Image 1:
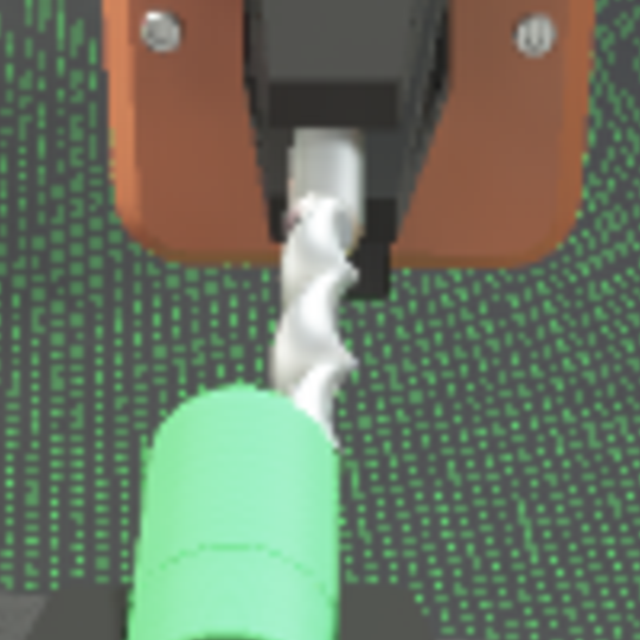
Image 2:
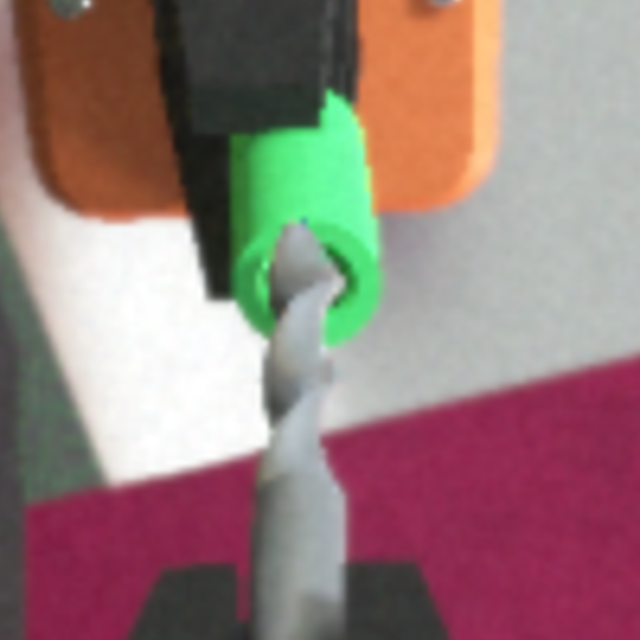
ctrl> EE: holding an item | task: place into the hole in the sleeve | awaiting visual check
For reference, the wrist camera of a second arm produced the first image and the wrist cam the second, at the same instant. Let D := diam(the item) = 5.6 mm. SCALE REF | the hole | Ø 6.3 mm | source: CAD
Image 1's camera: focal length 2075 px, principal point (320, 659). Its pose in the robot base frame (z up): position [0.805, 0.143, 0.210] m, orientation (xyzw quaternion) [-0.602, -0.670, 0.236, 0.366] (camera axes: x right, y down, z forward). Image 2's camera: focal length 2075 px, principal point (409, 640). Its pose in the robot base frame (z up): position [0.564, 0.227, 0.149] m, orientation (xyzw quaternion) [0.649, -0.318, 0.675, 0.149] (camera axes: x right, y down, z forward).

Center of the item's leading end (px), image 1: (308, 450)
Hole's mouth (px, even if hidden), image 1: (242, 469)
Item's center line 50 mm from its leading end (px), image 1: (327, 152)
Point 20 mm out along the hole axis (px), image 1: (251, 312)
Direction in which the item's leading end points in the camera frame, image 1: [-0.03, 0.56, -0.83]
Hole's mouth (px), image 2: (307, 286)
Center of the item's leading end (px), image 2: (307, 252)
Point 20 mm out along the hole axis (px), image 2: (317, 431)
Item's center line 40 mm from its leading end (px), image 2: (297, 568)
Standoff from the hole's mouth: 2.0 mm
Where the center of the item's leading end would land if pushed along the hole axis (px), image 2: (306, 239)
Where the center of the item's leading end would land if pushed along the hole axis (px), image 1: (308, 468)
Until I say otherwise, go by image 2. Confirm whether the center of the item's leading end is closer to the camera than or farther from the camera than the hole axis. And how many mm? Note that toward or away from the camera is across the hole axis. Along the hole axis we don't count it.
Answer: Closer, 3.9 mm
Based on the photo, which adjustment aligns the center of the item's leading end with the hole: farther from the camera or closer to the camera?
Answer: Farther
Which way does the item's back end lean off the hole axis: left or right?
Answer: Left
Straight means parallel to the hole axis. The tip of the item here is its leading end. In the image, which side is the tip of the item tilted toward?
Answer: Right
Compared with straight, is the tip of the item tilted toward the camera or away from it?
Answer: The tip is tilted 2° away from the camera.
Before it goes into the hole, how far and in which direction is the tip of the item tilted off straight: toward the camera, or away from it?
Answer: 2° away from the camera
